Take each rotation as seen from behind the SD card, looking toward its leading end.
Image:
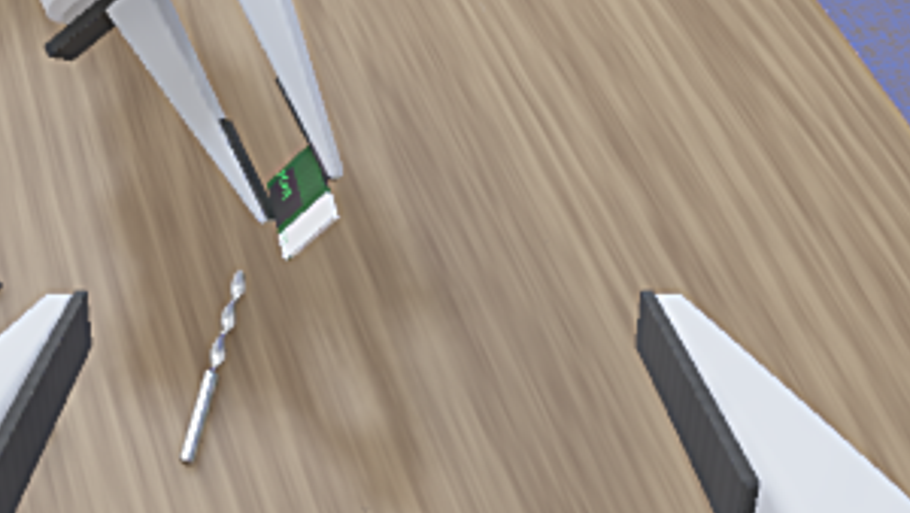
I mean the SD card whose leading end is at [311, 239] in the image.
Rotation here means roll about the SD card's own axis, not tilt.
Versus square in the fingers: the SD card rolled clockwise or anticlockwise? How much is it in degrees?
10.5° clockwise
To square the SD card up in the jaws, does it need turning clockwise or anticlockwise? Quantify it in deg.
10.5° anticlockwise
